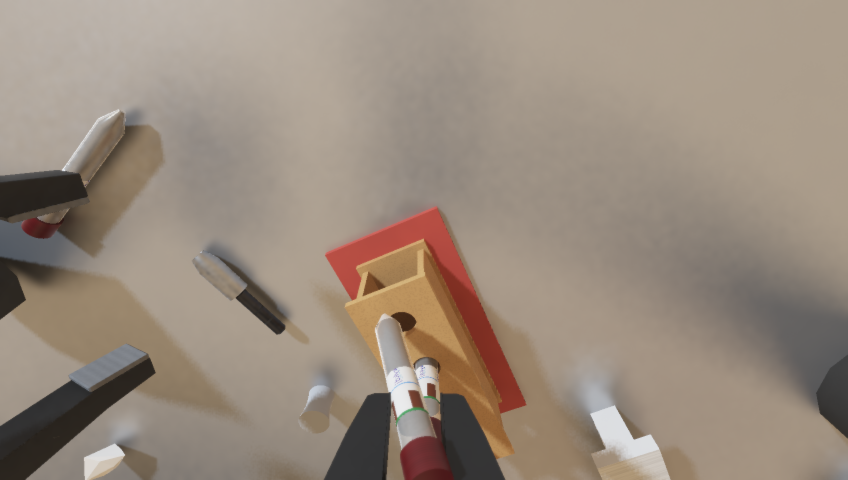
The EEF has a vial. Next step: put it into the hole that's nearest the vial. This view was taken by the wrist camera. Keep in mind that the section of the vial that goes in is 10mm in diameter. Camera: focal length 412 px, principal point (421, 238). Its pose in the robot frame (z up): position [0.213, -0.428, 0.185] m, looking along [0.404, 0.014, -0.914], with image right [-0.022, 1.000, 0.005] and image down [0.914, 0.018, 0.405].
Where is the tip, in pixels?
(384, 316)
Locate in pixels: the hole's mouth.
(401, 324)
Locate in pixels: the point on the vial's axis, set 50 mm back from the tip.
(409, 407)
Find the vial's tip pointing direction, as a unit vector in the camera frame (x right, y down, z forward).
[-0.23, -0.39, 0.89]
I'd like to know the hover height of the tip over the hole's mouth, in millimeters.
2.1 mm
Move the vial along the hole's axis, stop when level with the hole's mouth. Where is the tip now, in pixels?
(384, 313)
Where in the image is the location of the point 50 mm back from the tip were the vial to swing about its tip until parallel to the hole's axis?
(371, 411)
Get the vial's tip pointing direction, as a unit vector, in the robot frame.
[0.01, -0.23, -0.97]
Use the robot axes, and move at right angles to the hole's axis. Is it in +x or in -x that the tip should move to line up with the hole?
+x
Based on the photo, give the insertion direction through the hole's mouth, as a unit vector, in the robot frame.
[0.00, 0.00, -1.00]
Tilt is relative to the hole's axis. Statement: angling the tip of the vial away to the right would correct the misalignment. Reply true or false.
true
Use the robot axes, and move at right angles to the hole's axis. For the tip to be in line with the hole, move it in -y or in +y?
+y
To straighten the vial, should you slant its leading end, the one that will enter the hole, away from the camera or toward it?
toward
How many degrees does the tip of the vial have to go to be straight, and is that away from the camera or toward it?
2°, toward the camera
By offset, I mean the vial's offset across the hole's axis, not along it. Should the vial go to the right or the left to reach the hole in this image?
The right
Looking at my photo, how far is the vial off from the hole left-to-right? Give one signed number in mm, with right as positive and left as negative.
-7.5 mm
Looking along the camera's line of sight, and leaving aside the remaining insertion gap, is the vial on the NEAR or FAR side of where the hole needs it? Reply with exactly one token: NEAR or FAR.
NEAR
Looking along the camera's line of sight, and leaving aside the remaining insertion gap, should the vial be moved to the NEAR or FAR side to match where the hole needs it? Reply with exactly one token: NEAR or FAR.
FAR
